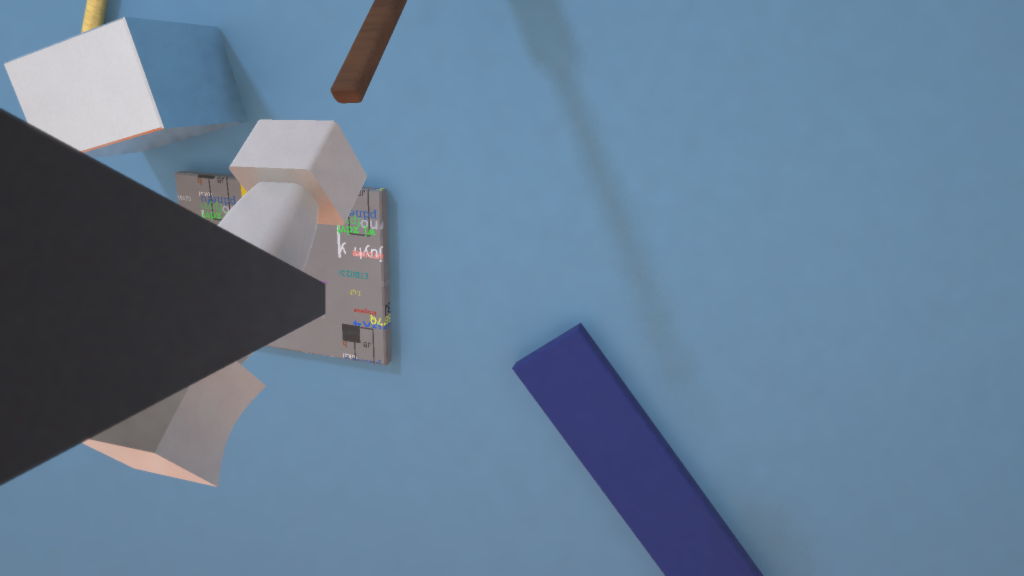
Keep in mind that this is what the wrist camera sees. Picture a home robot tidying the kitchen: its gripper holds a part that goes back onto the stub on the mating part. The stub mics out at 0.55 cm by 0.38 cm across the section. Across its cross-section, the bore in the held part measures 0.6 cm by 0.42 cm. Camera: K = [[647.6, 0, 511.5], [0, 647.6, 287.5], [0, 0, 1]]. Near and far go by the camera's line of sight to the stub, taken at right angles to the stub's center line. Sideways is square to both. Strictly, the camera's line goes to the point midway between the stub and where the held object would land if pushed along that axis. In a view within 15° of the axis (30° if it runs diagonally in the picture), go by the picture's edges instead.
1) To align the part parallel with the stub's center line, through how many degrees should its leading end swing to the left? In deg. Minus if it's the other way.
+2
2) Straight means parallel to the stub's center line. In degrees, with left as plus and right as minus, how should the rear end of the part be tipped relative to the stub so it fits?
-2°
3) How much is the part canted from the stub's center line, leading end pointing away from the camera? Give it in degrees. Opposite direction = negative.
-2
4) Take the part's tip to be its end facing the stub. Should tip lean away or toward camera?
away
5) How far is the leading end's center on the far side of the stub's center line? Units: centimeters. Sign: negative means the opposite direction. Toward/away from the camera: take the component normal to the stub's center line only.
-0.73
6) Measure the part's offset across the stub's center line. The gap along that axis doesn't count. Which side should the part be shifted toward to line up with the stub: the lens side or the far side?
the far side
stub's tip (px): (345, 96)
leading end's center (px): (314, 148)
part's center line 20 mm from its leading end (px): (257, 252)
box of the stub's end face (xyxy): [332, 89, 358, 102]
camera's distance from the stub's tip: 12.4 cm
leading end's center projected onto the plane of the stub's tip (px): (353, 67)
